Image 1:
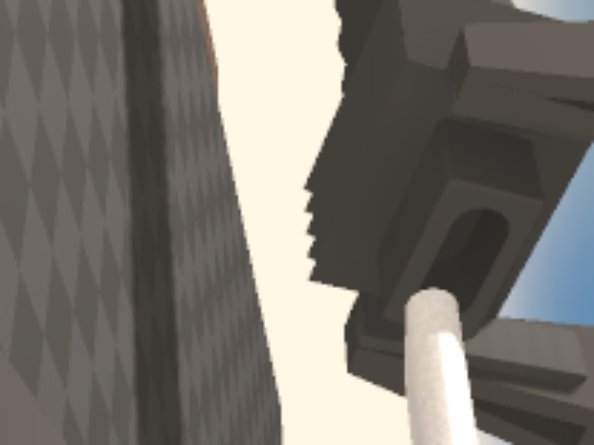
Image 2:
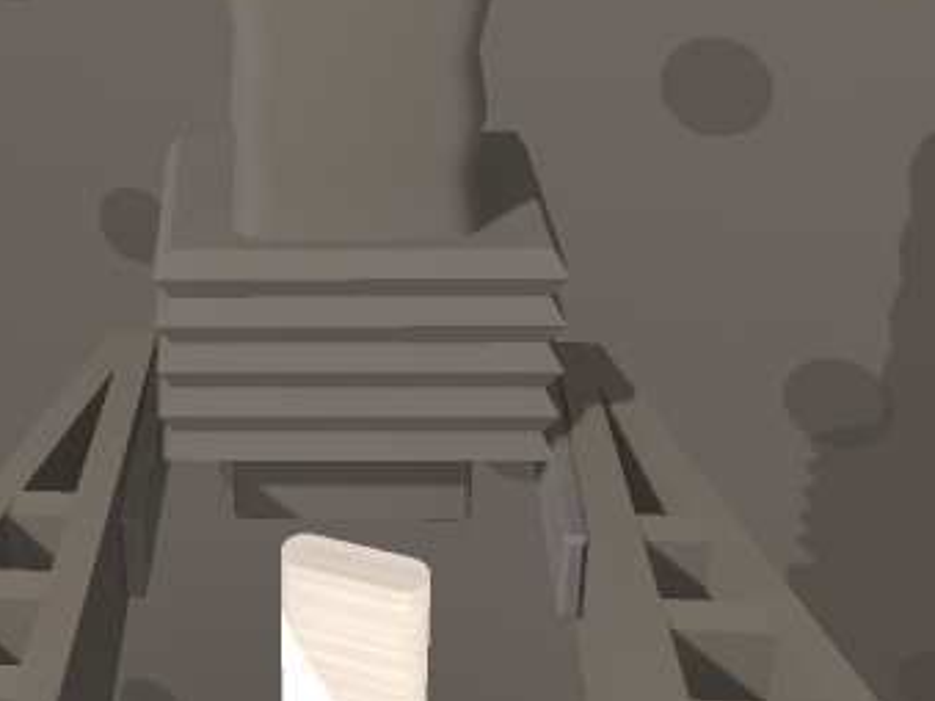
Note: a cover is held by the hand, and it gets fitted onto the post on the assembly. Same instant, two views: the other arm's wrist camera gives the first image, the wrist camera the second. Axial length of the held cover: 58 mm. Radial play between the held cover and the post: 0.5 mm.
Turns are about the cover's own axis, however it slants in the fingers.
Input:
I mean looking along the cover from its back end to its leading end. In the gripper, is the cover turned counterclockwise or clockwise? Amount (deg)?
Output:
Counterclockwise, 3.2 deg
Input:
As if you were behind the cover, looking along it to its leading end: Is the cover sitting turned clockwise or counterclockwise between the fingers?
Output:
Counterclockwise
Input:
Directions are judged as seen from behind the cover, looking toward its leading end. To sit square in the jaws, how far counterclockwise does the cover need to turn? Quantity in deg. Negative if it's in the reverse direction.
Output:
-3.2
